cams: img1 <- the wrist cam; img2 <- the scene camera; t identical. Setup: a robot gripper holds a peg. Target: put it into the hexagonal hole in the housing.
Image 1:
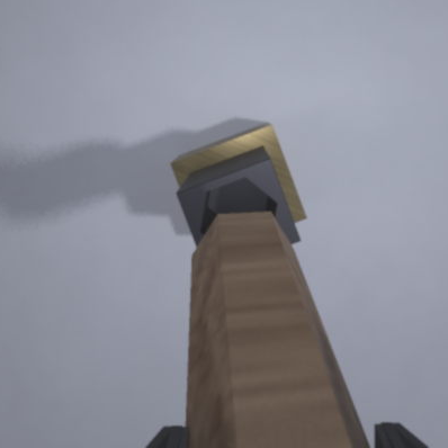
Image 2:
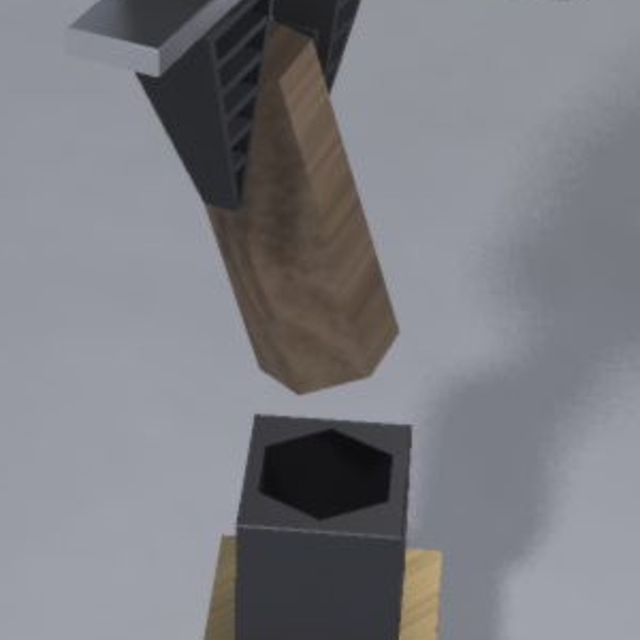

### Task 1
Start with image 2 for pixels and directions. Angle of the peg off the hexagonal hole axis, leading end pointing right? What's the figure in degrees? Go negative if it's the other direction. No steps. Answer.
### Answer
+16
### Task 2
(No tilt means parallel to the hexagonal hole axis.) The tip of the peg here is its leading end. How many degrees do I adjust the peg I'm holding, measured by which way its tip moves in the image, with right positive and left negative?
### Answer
-16°
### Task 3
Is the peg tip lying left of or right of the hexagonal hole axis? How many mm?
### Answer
0 mm
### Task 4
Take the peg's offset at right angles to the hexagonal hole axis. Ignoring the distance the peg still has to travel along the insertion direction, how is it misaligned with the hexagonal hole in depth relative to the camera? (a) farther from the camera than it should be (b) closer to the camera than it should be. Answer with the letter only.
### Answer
b
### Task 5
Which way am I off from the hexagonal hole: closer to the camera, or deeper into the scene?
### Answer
Closer to the camera.
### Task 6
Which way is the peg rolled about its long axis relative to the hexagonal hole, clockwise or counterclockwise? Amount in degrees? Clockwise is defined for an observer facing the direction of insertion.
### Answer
Clockwise, 21°
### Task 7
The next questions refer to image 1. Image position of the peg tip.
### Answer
(243, 252)
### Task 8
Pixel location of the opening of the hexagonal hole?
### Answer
(238, 217)
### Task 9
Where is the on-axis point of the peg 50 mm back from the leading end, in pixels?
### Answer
(273, 424)
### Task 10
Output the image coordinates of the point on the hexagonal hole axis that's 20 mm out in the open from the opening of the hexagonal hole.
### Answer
(238, 234)
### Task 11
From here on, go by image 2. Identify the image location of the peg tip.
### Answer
(329, 350)
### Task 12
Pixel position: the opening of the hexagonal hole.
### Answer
(326, 473)
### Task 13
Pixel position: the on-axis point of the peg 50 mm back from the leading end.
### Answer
(272, 169)
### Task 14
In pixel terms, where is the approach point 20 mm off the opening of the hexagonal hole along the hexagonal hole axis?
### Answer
(328, 405)
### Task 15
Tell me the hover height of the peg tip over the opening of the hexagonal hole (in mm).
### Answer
37 mm
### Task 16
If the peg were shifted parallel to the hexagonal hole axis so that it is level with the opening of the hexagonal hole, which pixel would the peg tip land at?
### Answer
(325, 478)
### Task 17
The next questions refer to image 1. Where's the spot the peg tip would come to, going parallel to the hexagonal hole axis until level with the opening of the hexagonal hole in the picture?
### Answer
(242, 216)
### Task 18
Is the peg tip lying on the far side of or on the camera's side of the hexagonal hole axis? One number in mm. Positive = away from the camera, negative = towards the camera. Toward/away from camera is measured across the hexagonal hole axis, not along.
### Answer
-1
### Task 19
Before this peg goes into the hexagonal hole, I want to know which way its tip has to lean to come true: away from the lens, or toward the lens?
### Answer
Away from the lens
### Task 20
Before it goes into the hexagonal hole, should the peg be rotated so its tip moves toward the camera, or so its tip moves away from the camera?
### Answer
It should be rotated so its tip moves away from the camera.
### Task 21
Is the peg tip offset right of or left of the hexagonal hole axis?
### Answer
Right
